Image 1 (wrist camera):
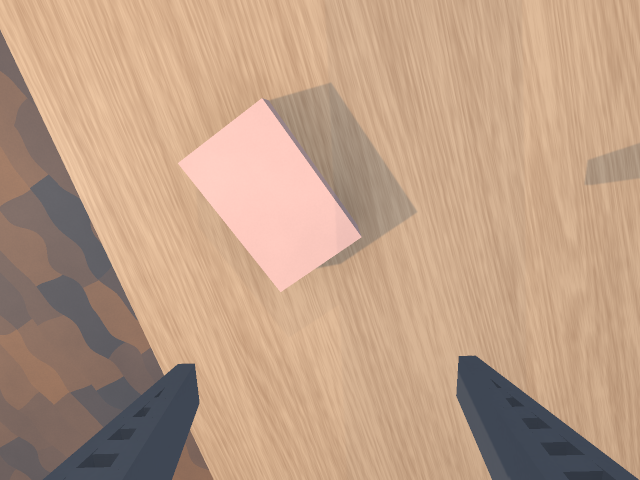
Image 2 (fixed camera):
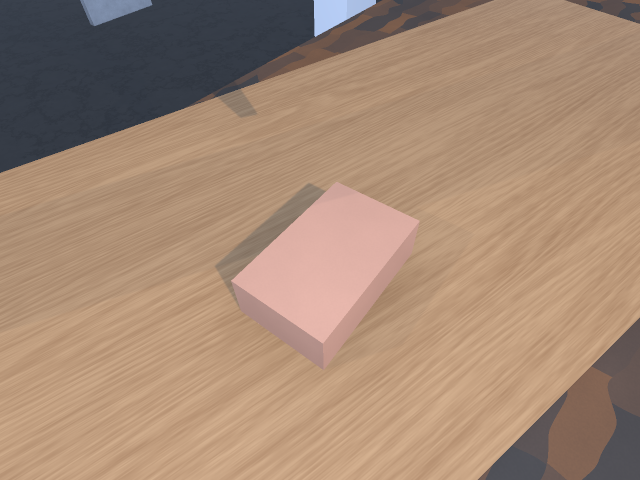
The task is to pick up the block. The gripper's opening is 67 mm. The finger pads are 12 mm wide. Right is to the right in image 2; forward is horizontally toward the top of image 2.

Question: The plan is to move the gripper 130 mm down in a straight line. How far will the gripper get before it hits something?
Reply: About 106 mm
